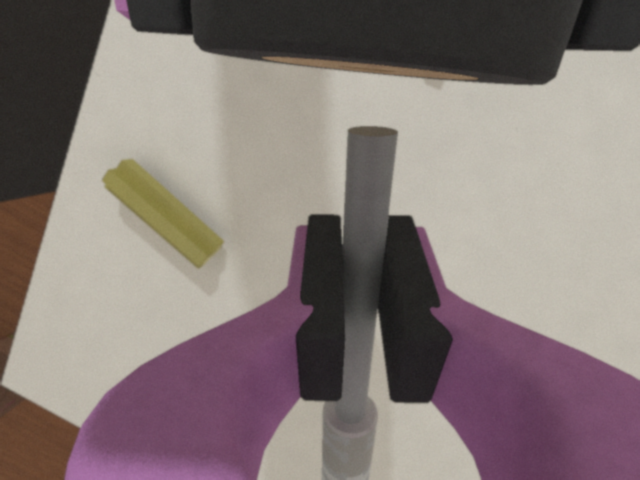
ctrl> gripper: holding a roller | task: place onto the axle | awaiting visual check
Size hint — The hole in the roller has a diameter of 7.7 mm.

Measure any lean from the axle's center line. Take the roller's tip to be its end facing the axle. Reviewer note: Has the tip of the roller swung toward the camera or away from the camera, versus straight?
The tip has swung 5° toward the camera.
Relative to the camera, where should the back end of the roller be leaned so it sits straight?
Toward the camera
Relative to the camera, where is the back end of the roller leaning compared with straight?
Away from the camera
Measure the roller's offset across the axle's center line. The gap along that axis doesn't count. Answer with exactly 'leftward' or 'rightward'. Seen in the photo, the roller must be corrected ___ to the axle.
rightward
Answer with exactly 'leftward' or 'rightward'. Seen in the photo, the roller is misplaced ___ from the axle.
leftward
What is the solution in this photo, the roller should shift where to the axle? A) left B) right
B
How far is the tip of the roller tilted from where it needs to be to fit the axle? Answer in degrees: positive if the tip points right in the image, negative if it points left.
-4°
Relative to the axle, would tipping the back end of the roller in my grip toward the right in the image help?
No
